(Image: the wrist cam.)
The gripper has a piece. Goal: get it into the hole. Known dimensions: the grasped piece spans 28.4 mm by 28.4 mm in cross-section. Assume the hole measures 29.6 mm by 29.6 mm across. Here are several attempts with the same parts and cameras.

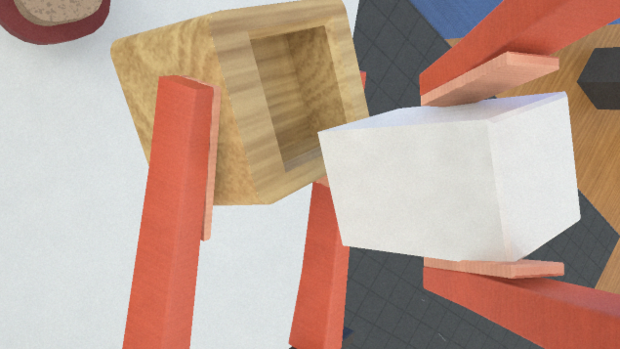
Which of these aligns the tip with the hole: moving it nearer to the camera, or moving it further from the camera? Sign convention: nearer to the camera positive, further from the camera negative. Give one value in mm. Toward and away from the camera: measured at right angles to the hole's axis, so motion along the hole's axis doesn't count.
4.9
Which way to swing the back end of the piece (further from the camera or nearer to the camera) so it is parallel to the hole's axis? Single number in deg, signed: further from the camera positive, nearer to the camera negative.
13
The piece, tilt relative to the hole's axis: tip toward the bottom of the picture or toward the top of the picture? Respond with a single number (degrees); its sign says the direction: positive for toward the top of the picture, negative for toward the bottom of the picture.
1

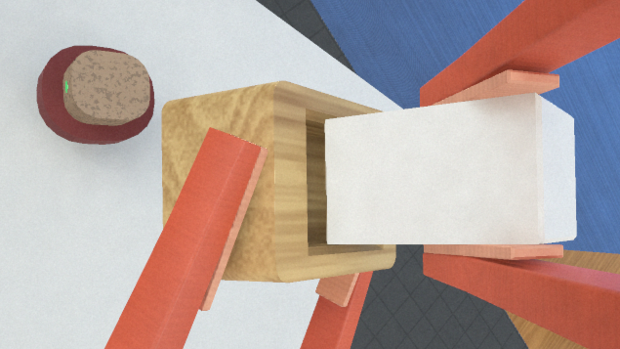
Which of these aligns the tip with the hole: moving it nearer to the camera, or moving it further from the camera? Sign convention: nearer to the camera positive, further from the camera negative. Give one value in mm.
0.0
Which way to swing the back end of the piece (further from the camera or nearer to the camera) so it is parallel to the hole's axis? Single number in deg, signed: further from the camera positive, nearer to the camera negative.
0
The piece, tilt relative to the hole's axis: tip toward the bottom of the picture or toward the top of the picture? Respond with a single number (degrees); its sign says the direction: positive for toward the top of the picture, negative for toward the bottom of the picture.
0

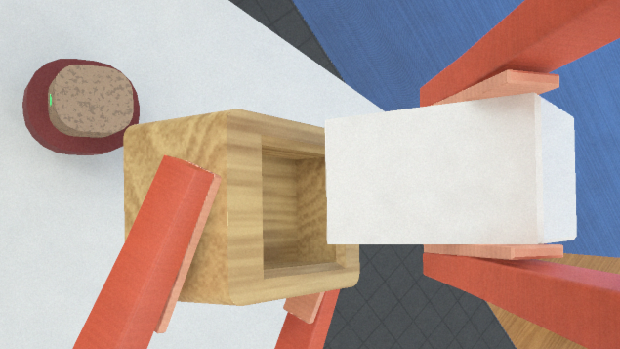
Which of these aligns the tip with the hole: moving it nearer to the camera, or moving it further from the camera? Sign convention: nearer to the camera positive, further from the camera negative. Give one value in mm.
3.0
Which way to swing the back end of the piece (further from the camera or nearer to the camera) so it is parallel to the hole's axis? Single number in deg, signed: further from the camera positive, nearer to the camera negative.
0
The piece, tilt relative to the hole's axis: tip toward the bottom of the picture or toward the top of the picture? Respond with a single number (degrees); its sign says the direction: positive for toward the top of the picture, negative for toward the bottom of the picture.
0

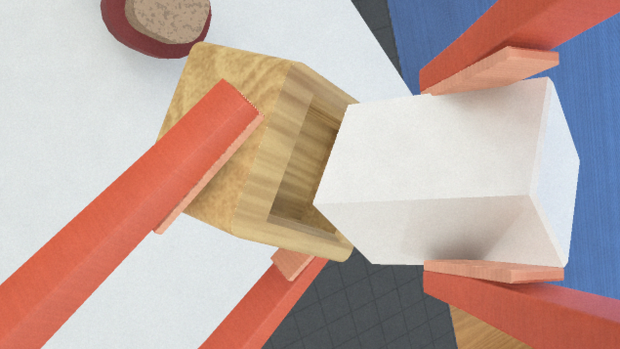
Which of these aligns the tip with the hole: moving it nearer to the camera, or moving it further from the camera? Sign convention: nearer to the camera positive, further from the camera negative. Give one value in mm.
-5.5
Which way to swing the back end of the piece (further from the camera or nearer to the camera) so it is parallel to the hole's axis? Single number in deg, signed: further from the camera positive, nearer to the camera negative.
0
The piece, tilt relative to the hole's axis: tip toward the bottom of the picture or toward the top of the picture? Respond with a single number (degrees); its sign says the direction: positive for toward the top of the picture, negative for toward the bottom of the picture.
-18

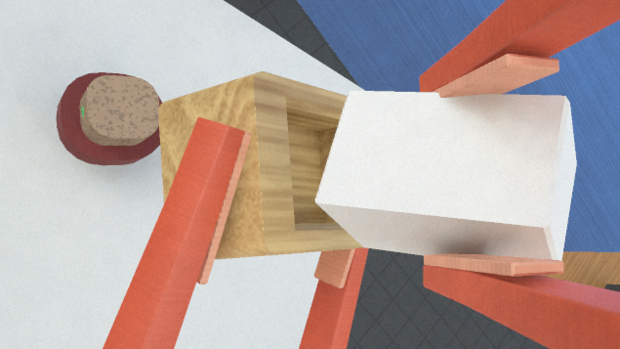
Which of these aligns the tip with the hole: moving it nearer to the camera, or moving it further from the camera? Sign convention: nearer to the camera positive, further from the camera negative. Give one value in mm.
-10.4
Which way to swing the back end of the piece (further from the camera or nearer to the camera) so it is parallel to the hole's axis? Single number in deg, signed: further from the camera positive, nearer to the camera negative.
-7
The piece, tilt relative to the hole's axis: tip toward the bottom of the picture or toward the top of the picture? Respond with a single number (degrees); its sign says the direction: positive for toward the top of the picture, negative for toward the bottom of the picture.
13

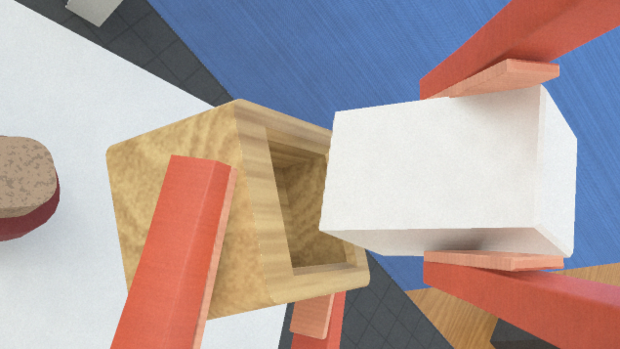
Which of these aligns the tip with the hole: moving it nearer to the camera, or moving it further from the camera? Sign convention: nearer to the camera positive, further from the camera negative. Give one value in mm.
6.3
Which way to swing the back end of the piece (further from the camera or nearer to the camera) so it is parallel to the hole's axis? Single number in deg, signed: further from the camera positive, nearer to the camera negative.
11
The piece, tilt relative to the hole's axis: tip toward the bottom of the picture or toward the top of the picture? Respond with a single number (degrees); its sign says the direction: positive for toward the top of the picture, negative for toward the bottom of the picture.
10

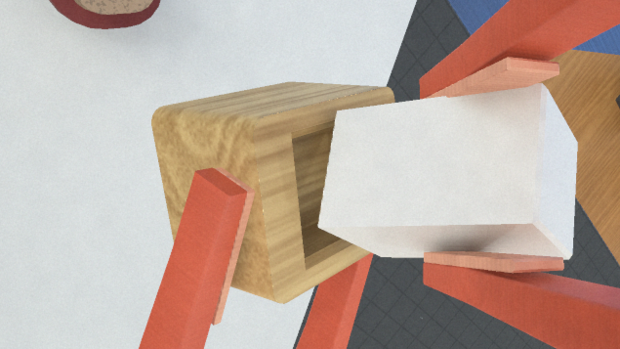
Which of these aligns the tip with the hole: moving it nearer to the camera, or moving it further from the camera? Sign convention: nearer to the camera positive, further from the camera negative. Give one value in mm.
0.5
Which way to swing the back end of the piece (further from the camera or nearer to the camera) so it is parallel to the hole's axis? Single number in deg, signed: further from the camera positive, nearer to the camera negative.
-3
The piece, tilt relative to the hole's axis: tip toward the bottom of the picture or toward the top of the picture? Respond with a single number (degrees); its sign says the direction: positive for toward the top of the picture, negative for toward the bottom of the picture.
-11

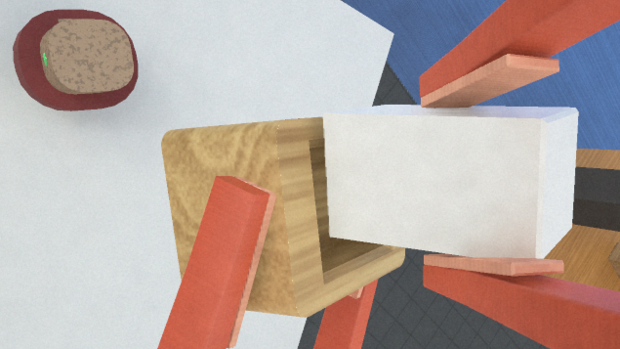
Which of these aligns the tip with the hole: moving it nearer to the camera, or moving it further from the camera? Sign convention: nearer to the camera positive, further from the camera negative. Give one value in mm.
-1.5
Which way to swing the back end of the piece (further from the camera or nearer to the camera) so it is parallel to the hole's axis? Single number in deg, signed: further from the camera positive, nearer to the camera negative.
-1
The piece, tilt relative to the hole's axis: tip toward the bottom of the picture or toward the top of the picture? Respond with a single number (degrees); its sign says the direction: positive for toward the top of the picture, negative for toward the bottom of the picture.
5
